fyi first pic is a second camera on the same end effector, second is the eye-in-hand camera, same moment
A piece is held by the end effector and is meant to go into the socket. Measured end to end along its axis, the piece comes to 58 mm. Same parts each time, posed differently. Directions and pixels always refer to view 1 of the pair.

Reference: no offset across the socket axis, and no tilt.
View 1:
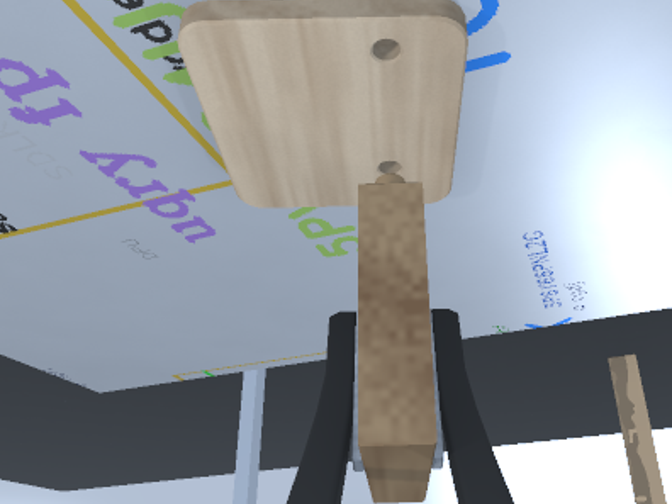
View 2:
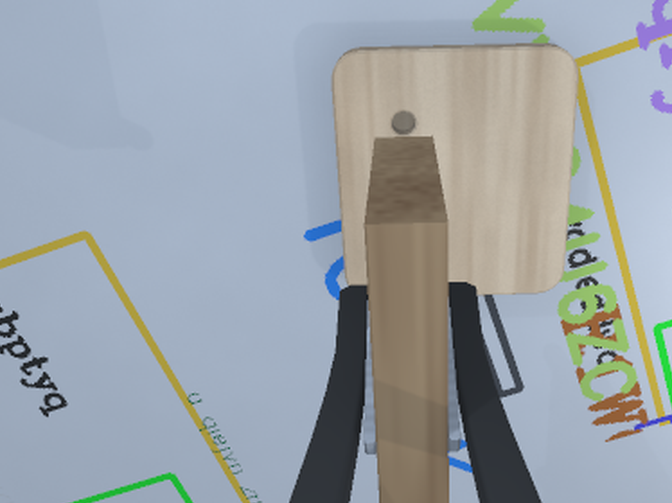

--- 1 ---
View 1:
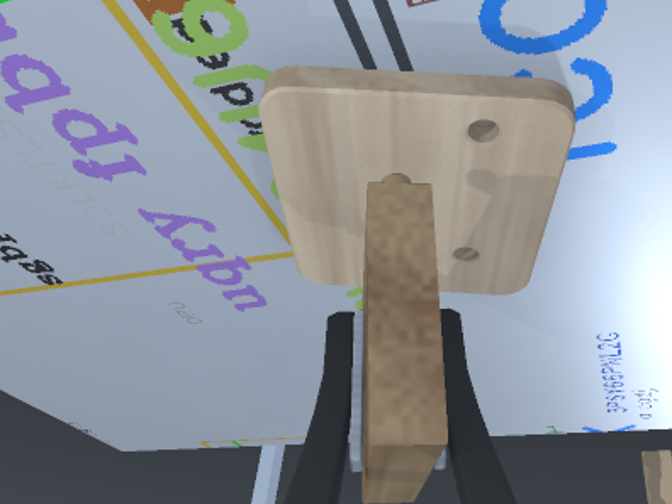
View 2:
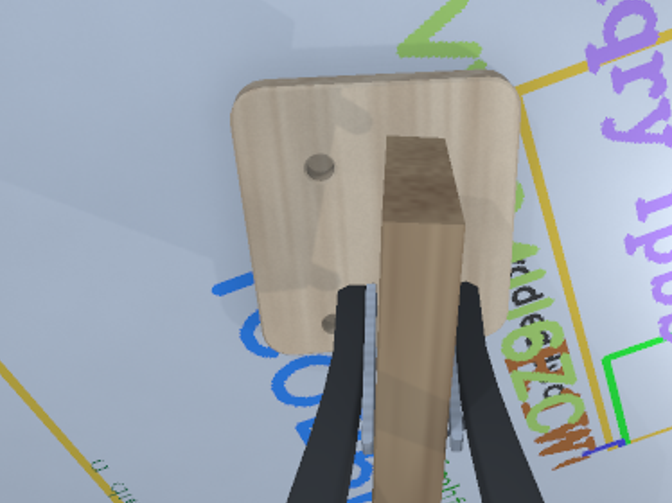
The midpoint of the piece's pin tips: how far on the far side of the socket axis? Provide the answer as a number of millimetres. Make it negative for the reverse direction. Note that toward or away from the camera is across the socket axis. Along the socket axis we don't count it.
+3.4

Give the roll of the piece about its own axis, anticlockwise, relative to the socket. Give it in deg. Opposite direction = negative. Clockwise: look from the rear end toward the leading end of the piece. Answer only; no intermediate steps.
-4
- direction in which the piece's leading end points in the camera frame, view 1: [-0.04, -0.88, 0.46]
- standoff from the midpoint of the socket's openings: 9.7 mm

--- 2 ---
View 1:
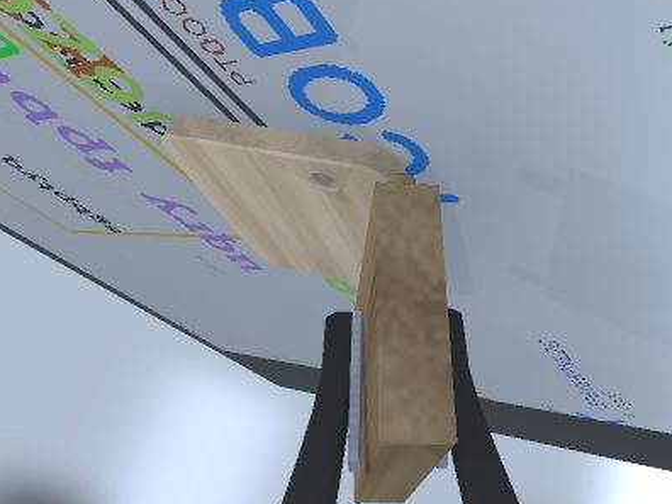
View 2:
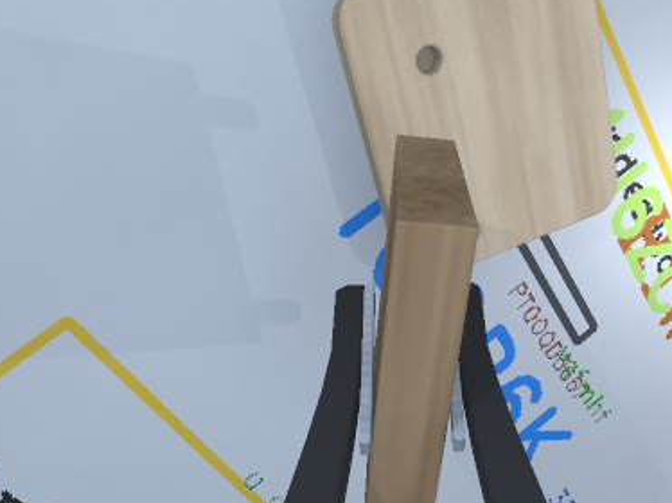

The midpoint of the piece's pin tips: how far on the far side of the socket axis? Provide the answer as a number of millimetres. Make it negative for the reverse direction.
-25.4

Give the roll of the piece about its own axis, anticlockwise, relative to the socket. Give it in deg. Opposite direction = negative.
-19
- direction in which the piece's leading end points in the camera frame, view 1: [-0.04, -0.88, 0.46]
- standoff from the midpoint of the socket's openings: 9.2 mm

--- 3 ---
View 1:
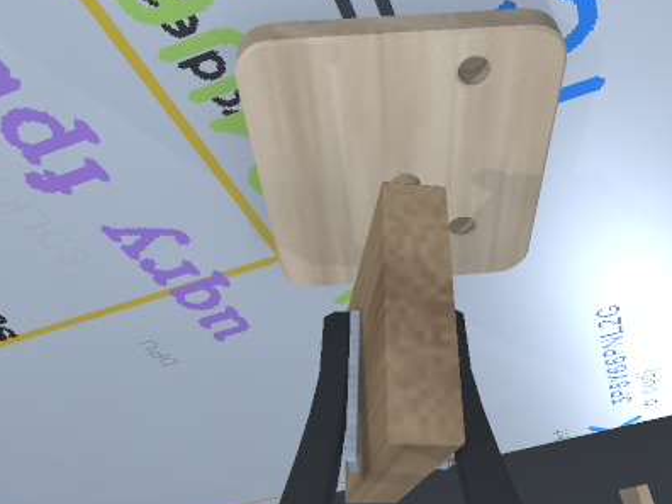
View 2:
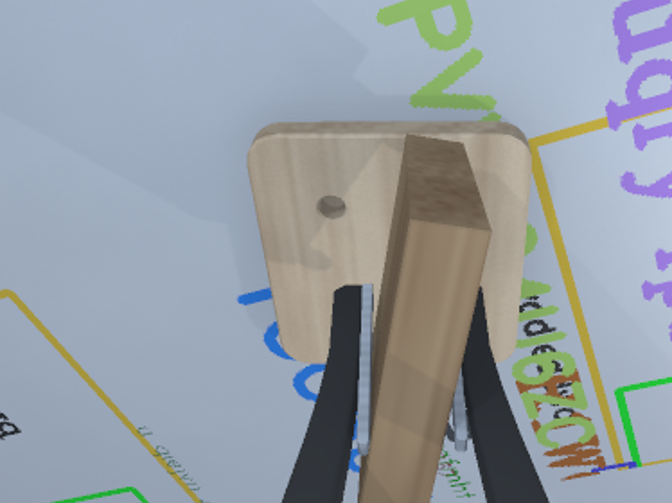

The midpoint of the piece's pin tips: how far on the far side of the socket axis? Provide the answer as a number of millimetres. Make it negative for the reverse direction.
+12.8

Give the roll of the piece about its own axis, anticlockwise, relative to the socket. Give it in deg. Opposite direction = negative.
-11
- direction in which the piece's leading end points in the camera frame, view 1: [-0.04, -0.88, 0.46]
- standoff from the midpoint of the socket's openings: 8.4 mm

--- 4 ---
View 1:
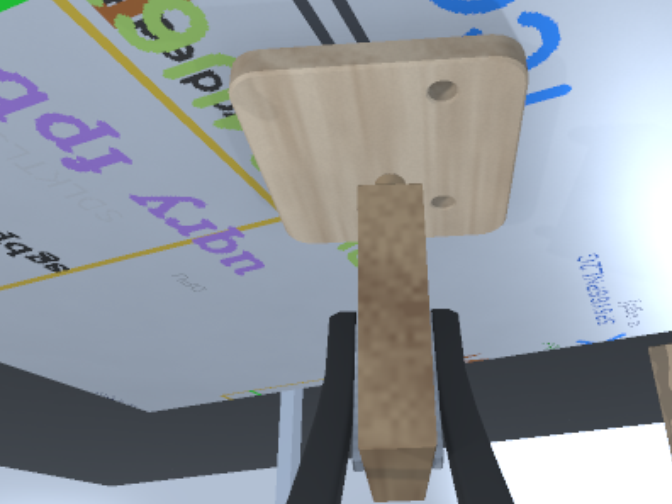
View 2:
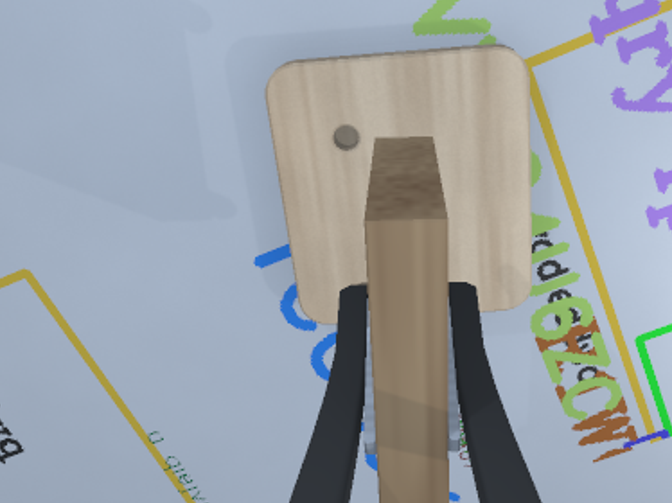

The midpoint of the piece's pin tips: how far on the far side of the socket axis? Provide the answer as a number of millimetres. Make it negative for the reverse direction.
-0.9

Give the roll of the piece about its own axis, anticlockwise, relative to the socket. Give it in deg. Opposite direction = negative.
-3
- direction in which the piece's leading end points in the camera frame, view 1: [-0.04, -0.89, 0.45]
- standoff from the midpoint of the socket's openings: 24.5 mm
